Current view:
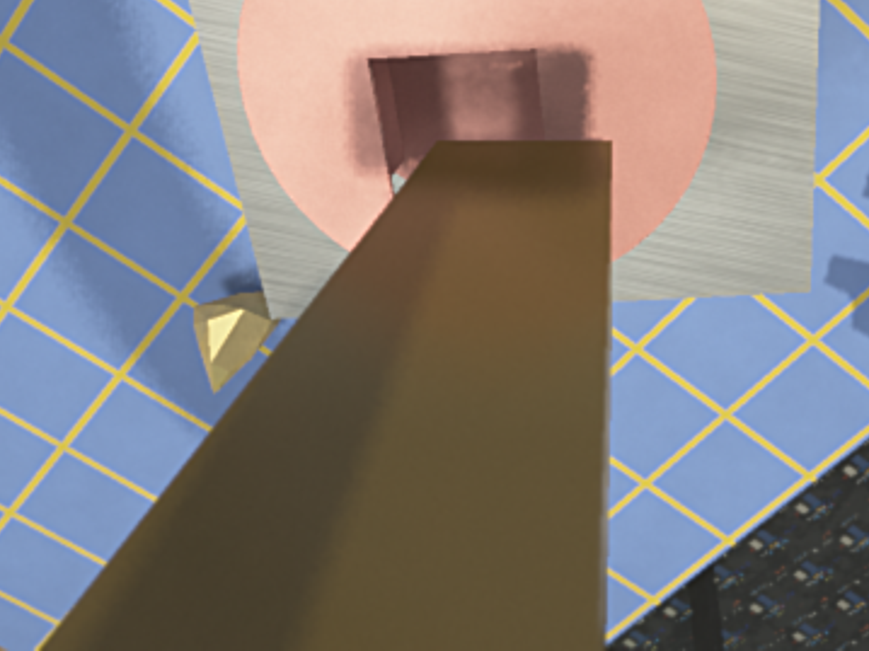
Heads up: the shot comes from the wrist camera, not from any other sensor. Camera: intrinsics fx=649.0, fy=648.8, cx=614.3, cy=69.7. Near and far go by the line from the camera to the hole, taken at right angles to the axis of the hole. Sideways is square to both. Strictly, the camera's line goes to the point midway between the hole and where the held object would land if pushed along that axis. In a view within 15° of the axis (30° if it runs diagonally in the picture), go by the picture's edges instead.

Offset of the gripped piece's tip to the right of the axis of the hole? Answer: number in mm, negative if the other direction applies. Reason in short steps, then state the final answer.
Tip at (527, 220), hole at (462, 132)
Gap along the axis ≈ 14.5 mm
Pushed straight in, it lands at (535, 191)
Its miss has a component of 90.1 px to the right
Scale that way ≈ 3.9 px/mm
Offset = 90.1 / 3.9 = 23.1 mm
Answer: +23.1

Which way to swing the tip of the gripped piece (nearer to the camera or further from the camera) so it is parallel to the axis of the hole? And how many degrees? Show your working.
If it were straight, the gripped piece would be seen about 31° from end-on
It's seen about 28° from end-on
Its tail end leans 31 - 28 = 3° nearer to the camera, so its tip points further from the camera
Answer: Nearer, 3°

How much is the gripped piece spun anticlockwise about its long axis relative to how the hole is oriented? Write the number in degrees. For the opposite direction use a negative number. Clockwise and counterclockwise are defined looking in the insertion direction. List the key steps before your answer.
Across its tip, its midline runs from (443, 220) to (612, 220)
Matched to the hole, that would run from (443, 225) to (612, 215)
So it's rolled about 4° clockwise
Answer: -4

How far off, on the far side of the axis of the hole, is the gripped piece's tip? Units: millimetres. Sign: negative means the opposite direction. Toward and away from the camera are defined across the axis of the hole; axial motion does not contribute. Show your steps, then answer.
Tip at (527, 220), hole at (462, 132)
Gap along the axis ≈ 14.5 mm
Pushed straight in, it lands at (535, 191)
Its miss has a component of 29.4 px further from the camera
Scale that way ≈ 3.52 px/mm
Offset = 29.4 / 3.52 = 8.4 mm
Answer: +8.4

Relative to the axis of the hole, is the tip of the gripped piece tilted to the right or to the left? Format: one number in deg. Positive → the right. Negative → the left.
+1
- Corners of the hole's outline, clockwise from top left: (366, 58), (535, 48), (551, 201), (394, 209)
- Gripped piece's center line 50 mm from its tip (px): (486, 361)
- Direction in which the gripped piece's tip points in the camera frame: [0.01, -0.24, 0.97]
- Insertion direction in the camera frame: [0.01, -0.29, 0.96]
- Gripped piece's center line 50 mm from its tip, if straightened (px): (487, 375)
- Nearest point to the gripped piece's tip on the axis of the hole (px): (447, 156)
